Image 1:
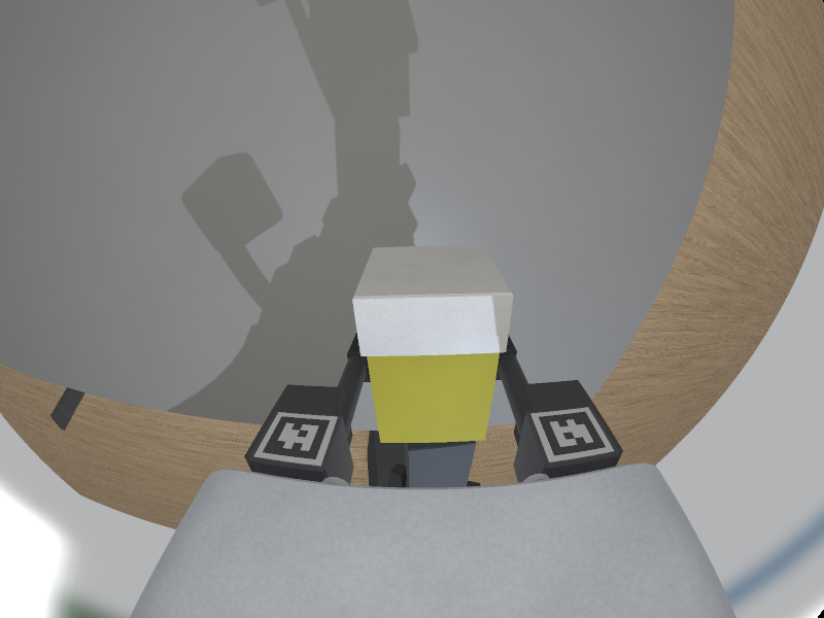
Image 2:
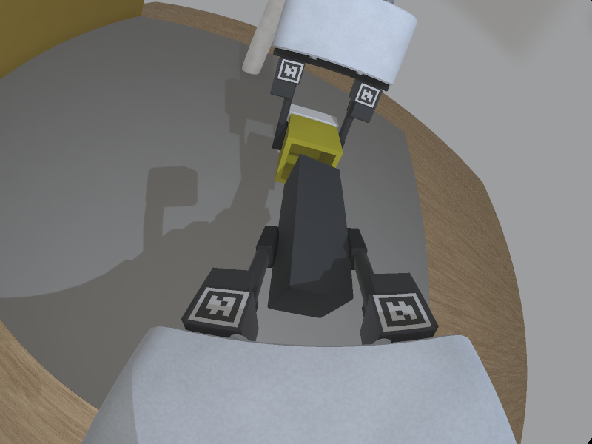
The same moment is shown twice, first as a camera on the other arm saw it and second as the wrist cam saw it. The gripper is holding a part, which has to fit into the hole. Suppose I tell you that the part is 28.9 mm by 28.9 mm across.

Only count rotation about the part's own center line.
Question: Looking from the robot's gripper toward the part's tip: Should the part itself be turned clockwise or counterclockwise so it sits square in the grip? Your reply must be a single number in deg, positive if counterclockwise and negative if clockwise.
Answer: 25
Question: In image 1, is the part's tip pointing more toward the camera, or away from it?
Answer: toward
